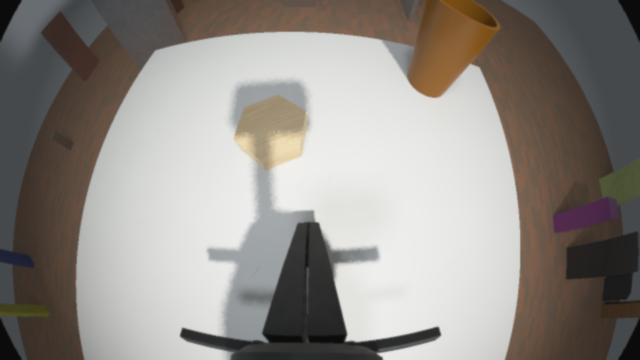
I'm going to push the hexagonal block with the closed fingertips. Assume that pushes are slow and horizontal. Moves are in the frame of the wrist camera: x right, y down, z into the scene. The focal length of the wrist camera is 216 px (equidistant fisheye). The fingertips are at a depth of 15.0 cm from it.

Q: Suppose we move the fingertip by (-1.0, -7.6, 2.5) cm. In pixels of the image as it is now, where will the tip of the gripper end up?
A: (298, 126)

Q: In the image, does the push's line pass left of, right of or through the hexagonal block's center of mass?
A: Right of it

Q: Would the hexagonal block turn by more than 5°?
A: Yes
